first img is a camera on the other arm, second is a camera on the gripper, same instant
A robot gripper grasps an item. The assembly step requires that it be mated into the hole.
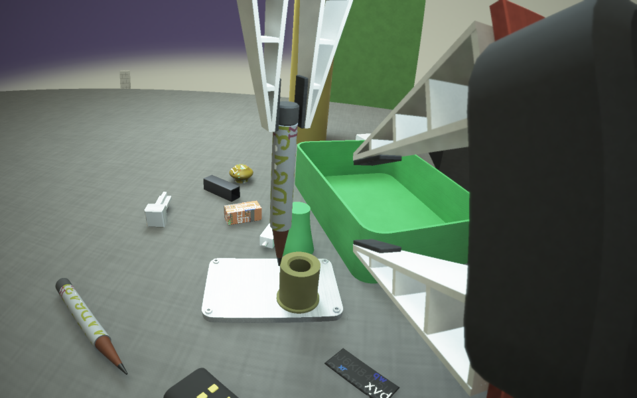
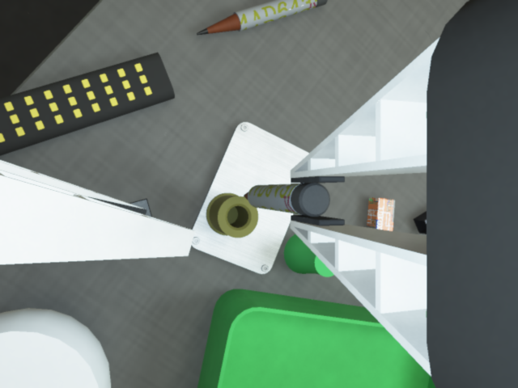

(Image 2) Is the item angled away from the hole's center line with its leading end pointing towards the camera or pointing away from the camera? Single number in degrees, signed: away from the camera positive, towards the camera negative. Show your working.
If it were straight, the item would be seen about 16° from end-on
It's seen about 15° from end-on
Its tail end leans 16 - 15 = 1° towards the camera, so its leading end points away from the camera
=> 1
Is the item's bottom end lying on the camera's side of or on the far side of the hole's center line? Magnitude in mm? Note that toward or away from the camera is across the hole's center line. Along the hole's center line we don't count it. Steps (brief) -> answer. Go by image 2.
Image 2: leading end at [244, 195], hole at [238, 217]
Image 1: leading end at [279, 265], hole at [300, 263]
Let g be the gap along the axis, d the offset away from image 2's camera, and s the offset downward in image 2
s ≈ -15.0 mm
In image 2 it looks 0.1 mm out along the axis: 0.26 g + 0.96 d + 0.1 s = 0.1
In image 1 it looks -2.4 mm out along the axis: 0.79 g + 0.57 d + 0.23 s = -2.4
Solving: g = 0.2 mm, d = 1.6 mm
=> 1.6 mm to the far side
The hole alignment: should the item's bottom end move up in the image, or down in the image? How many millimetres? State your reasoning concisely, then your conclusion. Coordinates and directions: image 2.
Leading end at [244, 195], hole at [238, 217]
Gap along the axis ≈ 0.2 mm
Pushed straight in, it lands at [244, 195]
Its miss has a component of 22.0 px up in the image
Scale that way ≈ 1.47 px/mm
Offset = 22.0 / 1.47 = 15.0 mm
=> 15.0 mm down
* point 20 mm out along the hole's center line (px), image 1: [301, 240]
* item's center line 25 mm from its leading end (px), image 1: [280, 235]
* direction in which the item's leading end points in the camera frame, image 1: [-0.09, 0.89, 0.45]
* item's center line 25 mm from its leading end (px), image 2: [254, 196]
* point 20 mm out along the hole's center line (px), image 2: [246, 219]
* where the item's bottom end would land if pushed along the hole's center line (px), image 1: [279, 265]
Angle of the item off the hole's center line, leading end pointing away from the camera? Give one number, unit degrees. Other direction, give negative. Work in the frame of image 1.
0
